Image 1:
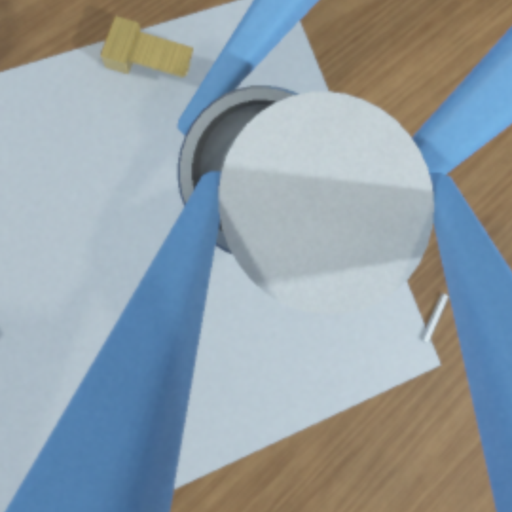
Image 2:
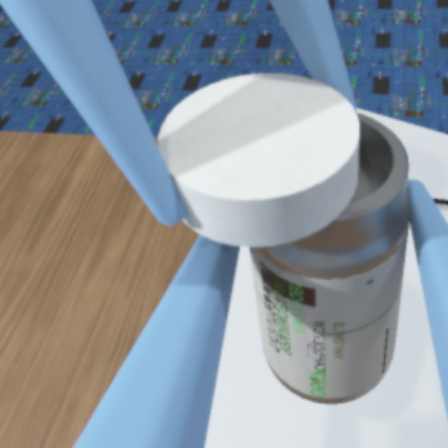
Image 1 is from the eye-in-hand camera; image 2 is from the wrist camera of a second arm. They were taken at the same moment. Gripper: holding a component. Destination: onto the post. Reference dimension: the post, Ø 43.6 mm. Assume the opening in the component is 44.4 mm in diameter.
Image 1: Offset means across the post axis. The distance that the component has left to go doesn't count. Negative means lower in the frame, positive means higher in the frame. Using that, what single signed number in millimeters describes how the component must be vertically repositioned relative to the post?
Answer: +6.4 mm
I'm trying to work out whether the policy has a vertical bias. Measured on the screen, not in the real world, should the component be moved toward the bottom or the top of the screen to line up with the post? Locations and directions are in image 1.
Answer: Top
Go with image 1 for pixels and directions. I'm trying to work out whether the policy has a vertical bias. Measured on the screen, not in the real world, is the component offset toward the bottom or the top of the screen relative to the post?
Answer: Bottom
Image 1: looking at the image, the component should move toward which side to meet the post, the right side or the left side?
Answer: the left side
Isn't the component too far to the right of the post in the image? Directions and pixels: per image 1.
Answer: Yes
